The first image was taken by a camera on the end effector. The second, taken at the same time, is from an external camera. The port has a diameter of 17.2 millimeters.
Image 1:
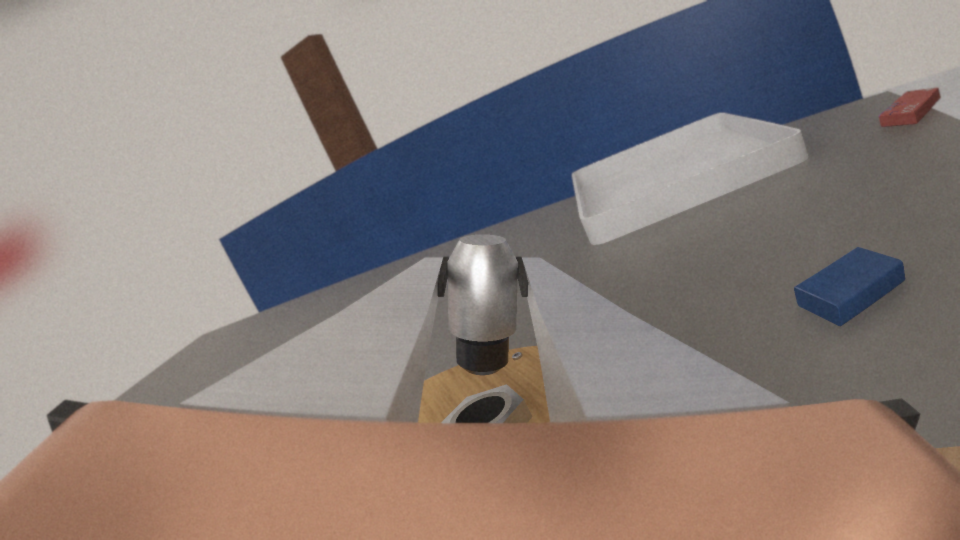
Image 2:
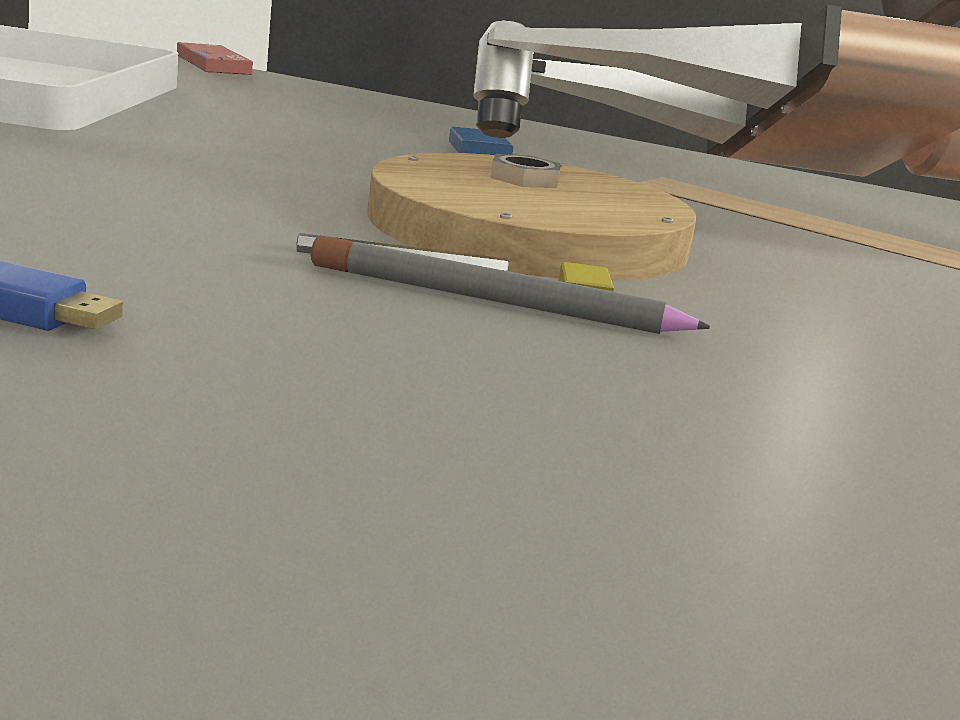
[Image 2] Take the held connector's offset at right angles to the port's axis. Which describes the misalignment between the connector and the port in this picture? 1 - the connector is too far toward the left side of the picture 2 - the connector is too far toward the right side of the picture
1

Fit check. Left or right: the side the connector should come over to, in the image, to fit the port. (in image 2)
Right

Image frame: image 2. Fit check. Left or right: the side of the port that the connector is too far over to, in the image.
Left

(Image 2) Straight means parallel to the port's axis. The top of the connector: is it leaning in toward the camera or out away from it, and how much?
Out away from the camera, 25 degrees

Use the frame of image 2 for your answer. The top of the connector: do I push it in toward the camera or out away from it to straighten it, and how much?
In toward the camera, 25 degrees

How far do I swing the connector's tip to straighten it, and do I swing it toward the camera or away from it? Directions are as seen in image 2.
25°, away from the camera

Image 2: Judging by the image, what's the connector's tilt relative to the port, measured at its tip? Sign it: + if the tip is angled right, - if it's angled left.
2°

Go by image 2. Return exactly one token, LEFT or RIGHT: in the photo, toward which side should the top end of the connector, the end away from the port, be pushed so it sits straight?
RIGHT

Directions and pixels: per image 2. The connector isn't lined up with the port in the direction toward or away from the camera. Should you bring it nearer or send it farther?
Nearer

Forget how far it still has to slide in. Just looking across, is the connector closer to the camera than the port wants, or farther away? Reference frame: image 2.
farther away
